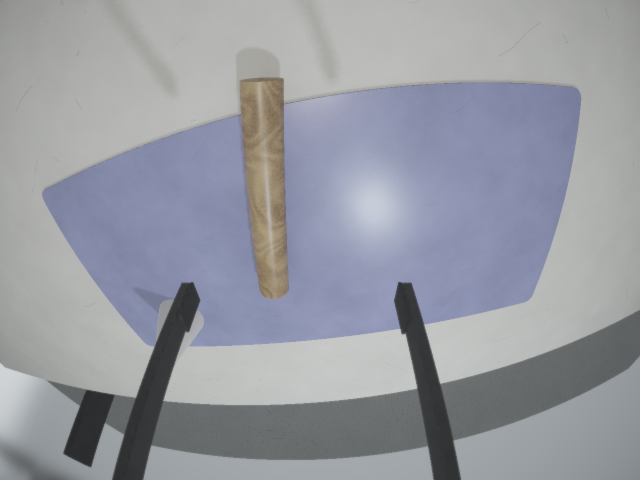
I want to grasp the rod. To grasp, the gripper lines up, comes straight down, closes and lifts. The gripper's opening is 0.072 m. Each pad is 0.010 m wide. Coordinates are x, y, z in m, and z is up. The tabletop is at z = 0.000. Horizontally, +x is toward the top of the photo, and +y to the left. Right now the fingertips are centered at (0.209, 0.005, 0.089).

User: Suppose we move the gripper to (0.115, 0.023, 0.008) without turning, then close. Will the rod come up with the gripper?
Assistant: No.
